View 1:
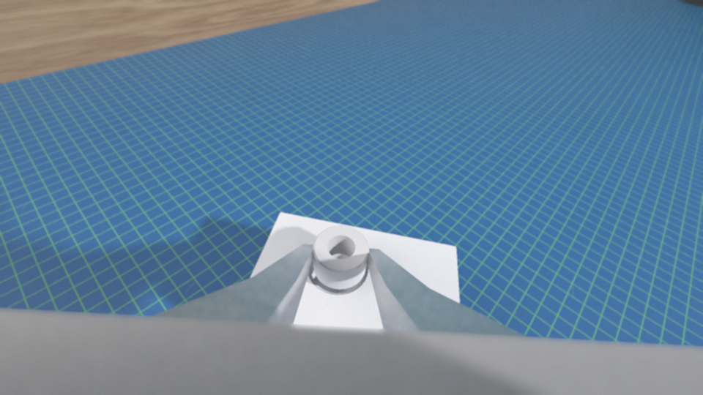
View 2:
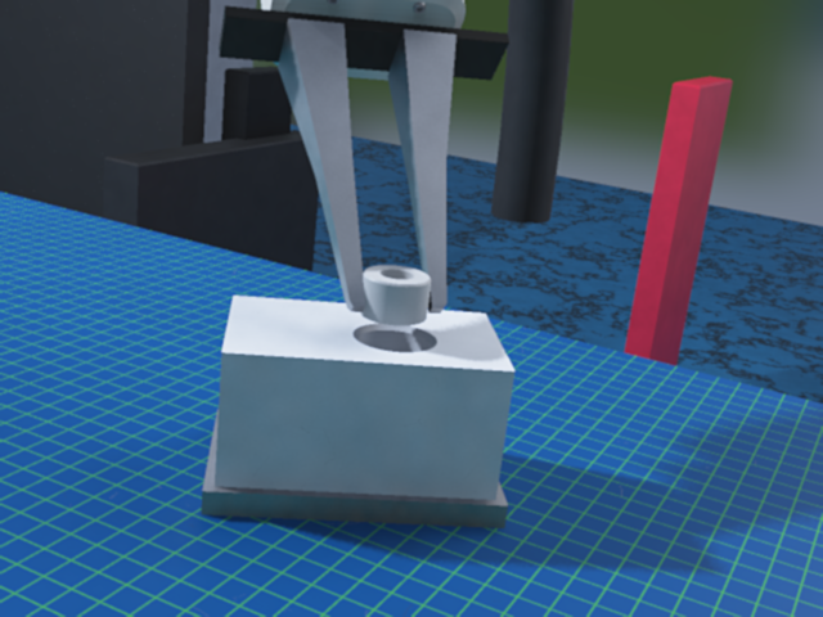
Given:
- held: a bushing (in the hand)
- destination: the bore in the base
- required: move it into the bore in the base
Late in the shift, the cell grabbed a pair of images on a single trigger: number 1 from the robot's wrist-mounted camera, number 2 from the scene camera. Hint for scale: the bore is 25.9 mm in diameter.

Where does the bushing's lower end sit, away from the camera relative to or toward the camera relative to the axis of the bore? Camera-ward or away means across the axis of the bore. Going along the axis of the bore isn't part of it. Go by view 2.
away
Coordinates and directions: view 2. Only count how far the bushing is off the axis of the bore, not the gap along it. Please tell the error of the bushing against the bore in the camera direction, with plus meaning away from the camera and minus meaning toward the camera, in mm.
+3.3 mm
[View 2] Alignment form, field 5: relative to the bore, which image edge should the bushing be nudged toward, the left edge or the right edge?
Right edge
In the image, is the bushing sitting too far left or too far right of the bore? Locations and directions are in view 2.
Left
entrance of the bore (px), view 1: [337, 266]
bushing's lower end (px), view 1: [339, 264]
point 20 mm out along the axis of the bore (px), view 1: [339, 242]
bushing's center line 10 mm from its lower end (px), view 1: [340, 252]
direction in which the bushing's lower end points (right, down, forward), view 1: [-0.08, 0.68, 0.72]
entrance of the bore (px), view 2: [395, 337]
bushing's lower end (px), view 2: [392, 314]
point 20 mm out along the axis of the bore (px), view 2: [401, 283]
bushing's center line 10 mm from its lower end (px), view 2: [395, 287]
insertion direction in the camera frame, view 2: [-0.11, 0.95, 0.31]
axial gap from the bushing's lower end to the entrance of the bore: 7.3 mm
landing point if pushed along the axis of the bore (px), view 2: [390, 333]
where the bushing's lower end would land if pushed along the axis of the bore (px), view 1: [339, 272]
